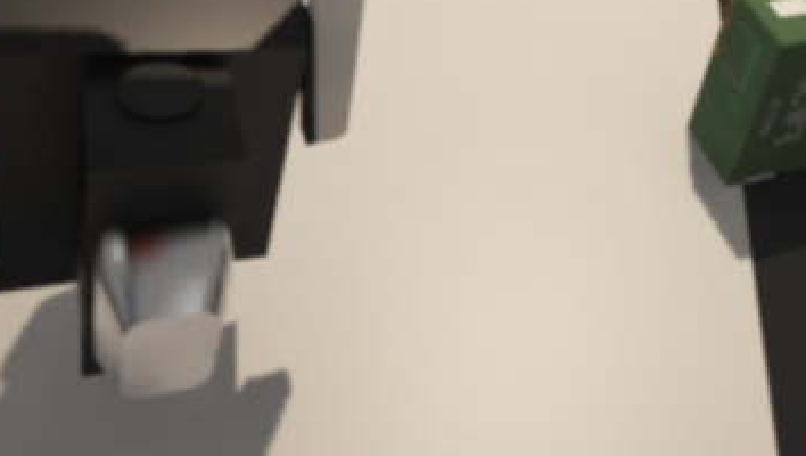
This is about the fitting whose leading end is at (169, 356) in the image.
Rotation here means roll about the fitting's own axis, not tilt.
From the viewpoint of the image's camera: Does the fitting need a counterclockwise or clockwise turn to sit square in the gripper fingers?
Counterclockwise
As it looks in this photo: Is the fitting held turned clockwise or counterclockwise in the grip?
Clockwise
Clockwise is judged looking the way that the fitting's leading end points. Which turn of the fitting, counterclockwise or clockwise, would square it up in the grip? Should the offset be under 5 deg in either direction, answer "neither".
Clockwise
